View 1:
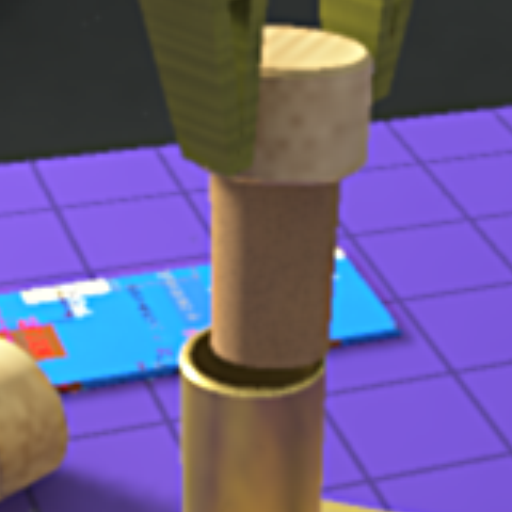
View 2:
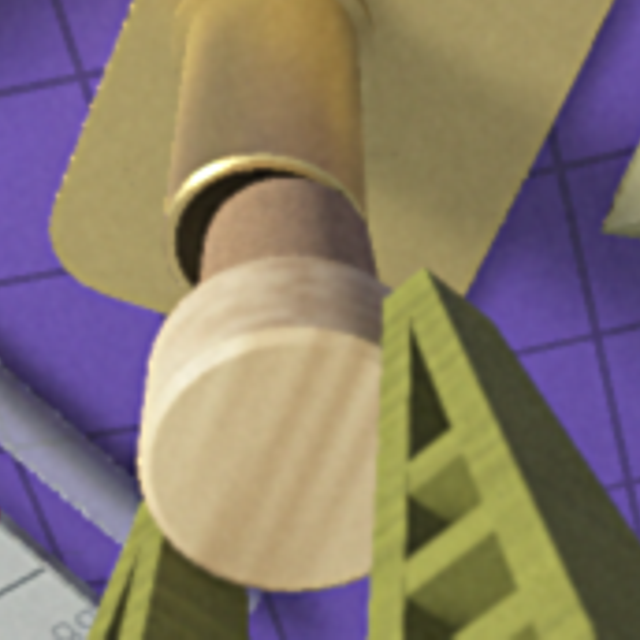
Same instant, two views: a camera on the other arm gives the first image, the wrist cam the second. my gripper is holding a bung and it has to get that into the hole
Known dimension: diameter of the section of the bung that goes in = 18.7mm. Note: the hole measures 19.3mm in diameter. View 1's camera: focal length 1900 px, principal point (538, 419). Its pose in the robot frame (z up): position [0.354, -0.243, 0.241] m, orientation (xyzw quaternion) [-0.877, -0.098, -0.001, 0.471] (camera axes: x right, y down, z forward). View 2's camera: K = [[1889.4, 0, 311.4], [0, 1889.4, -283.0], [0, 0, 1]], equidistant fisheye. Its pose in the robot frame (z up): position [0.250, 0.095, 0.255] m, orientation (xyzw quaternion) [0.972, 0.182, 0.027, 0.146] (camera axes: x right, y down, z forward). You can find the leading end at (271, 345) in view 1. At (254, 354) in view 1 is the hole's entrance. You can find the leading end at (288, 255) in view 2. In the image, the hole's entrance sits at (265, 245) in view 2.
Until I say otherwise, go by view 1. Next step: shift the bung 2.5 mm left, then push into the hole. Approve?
Not yet. Tilt the bung's tail end 9.7 degrees to the near side, pivoting on its leading end. Then make that move, and guide it straight in.
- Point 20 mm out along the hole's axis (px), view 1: (255, 237)
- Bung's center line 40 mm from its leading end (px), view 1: (278, 84)
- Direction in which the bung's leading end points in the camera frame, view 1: [-0.08, 0.91, 0.41]
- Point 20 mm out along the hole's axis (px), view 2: (260, 356)
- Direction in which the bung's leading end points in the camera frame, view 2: [-0.02, -0.13, 0.99]
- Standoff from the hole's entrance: 1.6 mm
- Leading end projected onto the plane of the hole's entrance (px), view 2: (288, 246)
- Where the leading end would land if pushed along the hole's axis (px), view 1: (271, 354)
